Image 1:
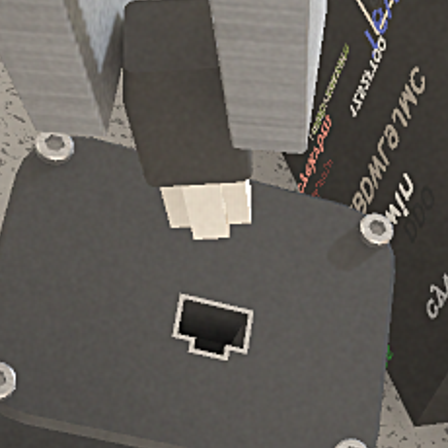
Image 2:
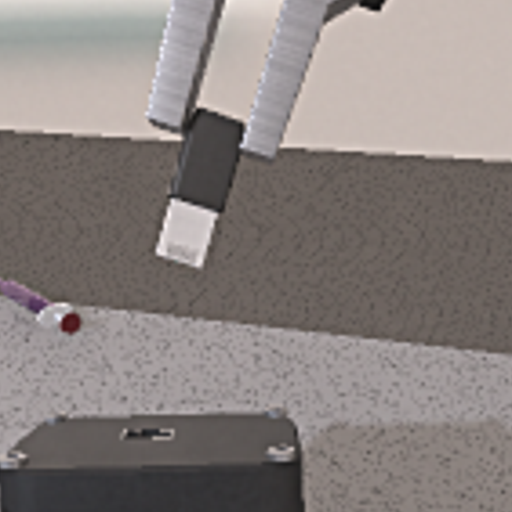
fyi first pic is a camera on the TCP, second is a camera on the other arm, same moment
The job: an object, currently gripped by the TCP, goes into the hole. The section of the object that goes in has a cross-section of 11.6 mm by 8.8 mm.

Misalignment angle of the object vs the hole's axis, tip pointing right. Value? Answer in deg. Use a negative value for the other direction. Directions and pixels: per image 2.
-18.4
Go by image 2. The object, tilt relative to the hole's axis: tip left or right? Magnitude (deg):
18.4° left
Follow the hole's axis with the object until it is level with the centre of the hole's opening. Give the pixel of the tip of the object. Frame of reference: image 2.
(185, 429)
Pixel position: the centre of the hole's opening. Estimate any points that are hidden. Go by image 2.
(147, 434)
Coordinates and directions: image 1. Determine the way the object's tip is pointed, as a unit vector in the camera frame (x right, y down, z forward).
[0.01, 0.42, 0.91]
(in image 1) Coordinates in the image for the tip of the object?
(210, 206)
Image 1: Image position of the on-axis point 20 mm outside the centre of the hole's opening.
(238, 275)
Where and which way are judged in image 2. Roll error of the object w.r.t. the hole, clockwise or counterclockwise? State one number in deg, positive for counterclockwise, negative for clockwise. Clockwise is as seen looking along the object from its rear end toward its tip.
9.9
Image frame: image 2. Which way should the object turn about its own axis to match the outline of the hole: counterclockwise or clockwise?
Clockwise
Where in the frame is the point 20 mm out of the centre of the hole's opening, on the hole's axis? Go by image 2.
(143, 360)
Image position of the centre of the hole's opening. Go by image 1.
(213, 323)
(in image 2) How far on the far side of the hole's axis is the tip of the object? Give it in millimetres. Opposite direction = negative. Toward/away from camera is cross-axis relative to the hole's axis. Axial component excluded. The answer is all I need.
3
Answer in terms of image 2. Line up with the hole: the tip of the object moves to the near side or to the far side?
Near side
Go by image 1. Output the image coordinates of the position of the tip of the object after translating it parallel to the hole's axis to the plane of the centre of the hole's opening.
(157, 331)
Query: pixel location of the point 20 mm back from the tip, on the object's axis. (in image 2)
(199, 186)
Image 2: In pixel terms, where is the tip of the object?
(178, 260)
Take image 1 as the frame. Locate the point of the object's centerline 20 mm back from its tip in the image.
(194, 125)
